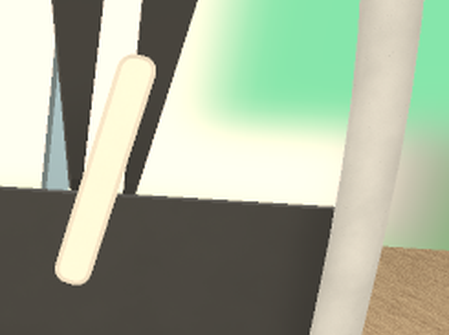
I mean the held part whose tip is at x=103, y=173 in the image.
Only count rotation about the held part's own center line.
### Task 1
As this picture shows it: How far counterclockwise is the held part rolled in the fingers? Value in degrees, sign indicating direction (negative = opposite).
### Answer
-11
